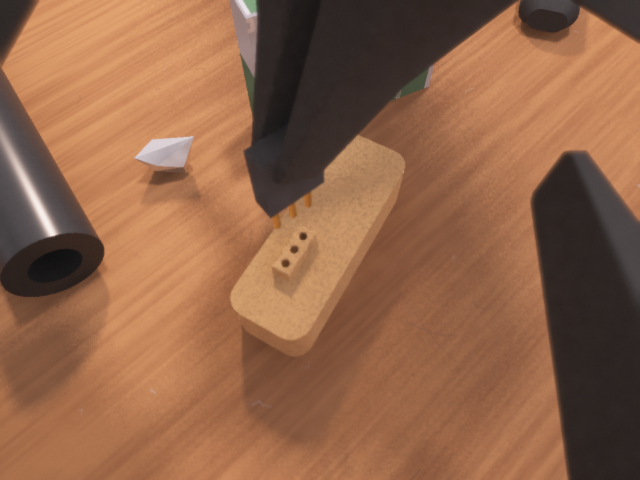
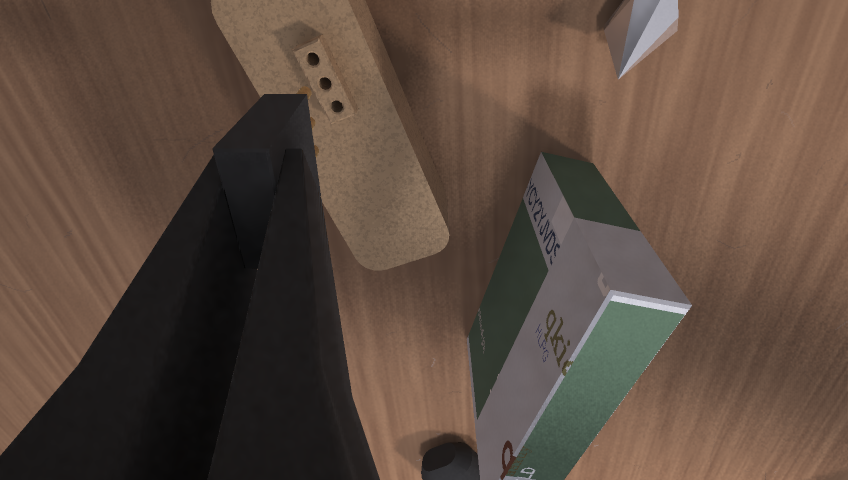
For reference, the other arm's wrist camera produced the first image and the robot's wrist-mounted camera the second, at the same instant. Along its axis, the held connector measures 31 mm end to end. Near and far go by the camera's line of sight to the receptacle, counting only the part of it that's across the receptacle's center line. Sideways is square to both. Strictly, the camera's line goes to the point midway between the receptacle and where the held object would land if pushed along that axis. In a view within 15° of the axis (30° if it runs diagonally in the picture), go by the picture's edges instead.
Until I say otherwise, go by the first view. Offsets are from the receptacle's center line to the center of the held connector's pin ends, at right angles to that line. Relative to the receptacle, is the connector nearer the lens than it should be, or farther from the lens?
Farther

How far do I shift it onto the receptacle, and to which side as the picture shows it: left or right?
1 mm to the left

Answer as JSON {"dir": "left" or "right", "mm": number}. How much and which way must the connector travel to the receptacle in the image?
{"dir": "left", "mm": 1}

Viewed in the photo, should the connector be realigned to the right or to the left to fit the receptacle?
Left

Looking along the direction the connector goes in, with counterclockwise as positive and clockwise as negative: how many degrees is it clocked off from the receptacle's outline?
-22°
